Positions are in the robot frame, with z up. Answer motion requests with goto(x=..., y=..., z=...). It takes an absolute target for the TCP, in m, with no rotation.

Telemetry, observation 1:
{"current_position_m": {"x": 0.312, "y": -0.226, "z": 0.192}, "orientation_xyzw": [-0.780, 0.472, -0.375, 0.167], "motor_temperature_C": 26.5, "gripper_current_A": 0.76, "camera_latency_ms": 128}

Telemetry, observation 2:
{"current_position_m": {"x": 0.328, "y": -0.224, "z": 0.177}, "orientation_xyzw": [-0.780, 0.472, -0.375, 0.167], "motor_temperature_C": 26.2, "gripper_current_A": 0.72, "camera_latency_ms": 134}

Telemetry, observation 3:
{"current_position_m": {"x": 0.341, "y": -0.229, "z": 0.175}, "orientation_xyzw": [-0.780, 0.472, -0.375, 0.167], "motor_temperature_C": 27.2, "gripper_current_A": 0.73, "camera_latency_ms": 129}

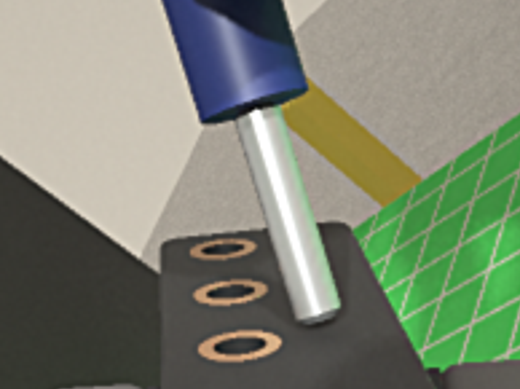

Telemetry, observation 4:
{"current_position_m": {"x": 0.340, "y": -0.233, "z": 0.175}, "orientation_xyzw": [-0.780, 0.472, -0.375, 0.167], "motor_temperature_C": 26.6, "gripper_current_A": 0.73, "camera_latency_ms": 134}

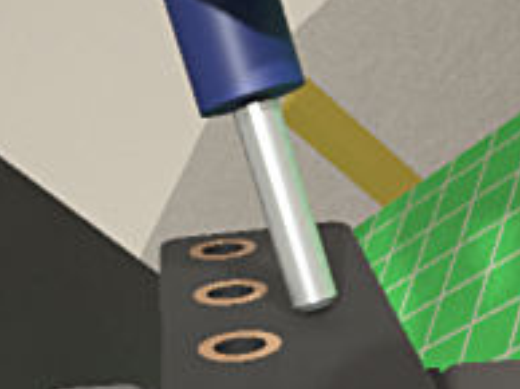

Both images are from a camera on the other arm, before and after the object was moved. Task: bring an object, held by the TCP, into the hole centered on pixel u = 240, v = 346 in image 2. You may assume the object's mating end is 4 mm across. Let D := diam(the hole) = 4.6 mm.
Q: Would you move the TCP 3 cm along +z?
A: goto(x=0.340, y=-0.233, z=0.205)

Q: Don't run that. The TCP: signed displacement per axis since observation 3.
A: {"x": -0.001, "y": -0.004, "z": 0.000}
